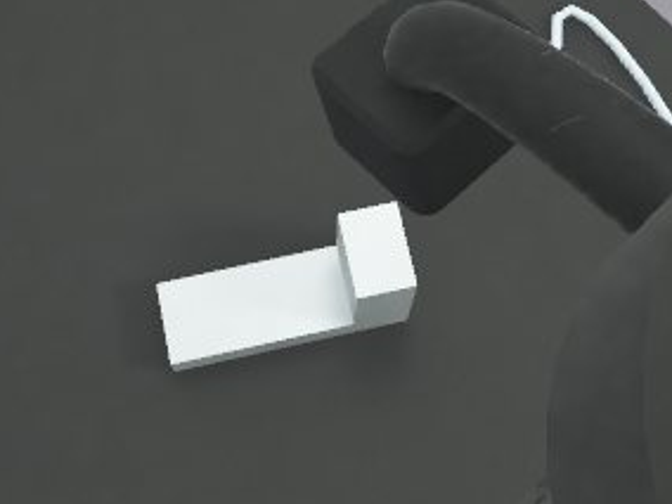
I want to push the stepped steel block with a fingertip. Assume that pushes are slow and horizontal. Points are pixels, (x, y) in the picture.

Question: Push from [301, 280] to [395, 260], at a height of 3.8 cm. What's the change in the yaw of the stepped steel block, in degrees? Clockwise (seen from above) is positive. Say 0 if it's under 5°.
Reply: 0
